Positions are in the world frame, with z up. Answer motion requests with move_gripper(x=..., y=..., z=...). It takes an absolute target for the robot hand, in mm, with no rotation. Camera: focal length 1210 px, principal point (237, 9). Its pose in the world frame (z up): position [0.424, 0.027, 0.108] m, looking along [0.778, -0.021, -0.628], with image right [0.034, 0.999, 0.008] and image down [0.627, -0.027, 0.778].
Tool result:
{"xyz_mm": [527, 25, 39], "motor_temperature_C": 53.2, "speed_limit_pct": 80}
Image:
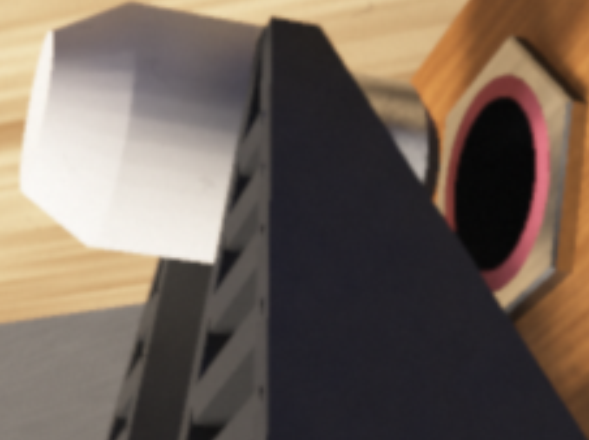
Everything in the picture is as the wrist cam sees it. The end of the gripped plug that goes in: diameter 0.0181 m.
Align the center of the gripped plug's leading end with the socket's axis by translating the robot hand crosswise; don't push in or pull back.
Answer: move_gripper(x=527, y=25, z=39)
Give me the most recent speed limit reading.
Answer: 80%
